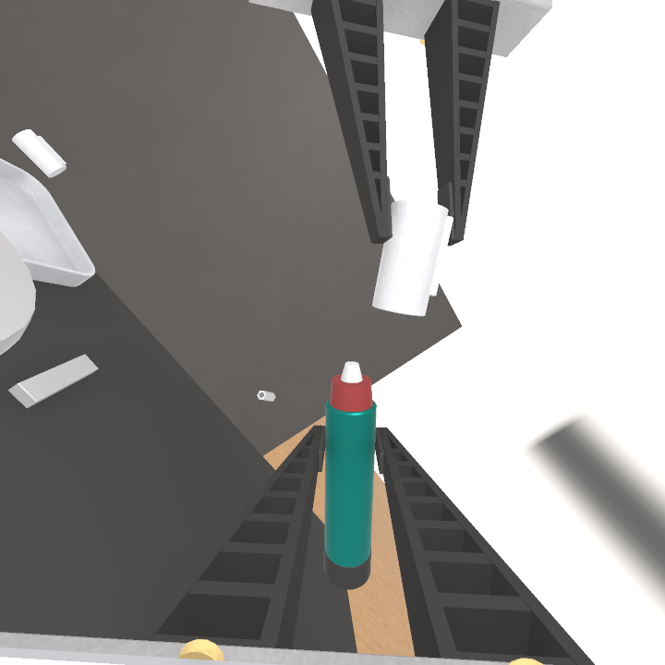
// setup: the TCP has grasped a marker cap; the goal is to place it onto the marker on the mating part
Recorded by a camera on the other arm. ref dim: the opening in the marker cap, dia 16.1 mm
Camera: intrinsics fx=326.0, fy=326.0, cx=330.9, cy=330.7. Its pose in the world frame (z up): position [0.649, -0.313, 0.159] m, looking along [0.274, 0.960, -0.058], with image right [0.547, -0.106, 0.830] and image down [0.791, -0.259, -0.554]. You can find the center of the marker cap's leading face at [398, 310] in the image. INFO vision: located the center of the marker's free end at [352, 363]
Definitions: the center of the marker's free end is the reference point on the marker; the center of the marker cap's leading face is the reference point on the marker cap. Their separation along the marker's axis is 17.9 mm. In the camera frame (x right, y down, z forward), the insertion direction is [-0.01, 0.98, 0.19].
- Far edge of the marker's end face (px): [352, 361]
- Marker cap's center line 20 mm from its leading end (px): [410, 252]
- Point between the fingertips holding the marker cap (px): [417, 241]
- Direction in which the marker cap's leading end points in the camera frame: [-0.17, 0.97, 0.18]
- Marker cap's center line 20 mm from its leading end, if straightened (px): [401, 252]
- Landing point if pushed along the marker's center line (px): [395, 360]
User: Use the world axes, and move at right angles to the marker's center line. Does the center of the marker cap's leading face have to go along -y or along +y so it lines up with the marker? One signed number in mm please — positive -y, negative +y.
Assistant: +3
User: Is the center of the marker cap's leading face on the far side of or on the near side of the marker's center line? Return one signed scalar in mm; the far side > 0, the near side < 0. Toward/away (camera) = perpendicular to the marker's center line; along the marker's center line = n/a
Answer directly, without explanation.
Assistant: +7
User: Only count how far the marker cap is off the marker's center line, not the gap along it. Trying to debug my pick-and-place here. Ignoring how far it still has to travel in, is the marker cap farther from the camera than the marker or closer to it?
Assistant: Farther
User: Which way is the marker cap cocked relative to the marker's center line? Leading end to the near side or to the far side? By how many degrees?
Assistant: 2 deg to the near side
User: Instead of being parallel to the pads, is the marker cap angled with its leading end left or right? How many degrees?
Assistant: 9 deg left
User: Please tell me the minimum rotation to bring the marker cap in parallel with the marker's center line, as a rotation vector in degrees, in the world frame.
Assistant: [-1, -9, 0]
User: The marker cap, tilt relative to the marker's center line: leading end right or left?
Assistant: Left
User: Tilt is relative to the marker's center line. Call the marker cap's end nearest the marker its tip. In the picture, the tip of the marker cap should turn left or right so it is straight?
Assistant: right
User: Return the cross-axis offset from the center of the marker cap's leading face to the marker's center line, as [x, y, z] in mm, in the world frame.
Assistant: [-9.5, -2.9, -13.4]
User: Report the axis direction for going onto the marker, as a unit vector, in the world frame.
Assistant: [0.82, -0.07, -0.56]
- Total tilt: 9 deg
